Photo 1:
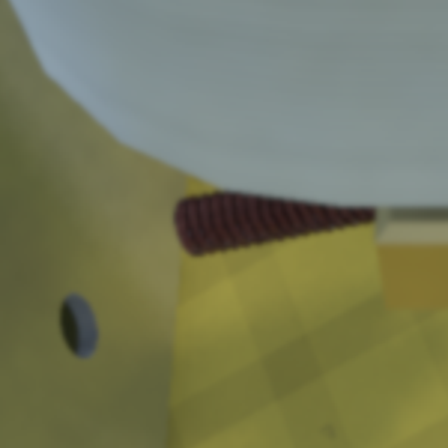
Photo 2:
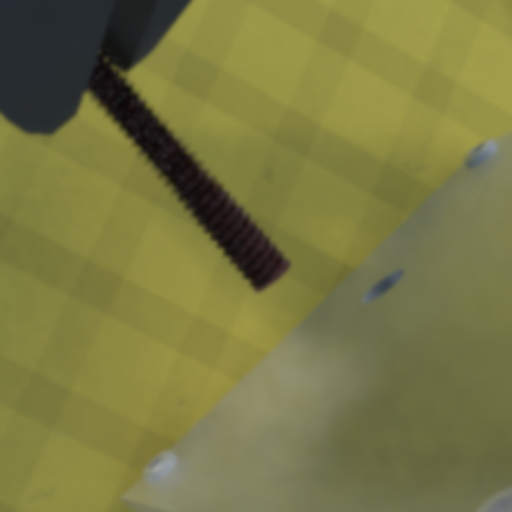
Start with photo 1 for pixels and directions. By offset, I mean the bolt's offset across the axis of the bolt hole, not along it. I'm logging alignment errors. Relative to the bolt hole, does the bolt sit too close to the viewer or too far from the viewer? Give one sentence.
It sits too far from the viewer.
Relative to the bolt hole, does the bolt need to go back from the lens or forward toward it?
Forward toward the lens, 7 mm.
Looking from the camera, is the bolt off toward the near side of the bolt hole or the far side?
Far side
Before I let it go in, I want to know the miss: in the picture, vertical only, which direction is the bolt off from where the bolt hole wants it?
Up
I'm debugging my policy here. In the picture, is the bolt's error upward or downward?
Upward
